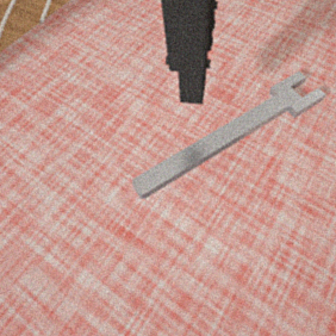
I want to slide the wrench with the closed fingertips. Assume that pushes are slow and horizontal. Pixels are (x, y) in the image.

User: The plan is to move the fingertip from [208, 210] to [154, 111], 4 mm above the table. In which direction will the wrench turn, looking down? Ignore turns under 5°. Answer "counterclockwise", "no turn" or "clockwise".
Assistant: clockwise
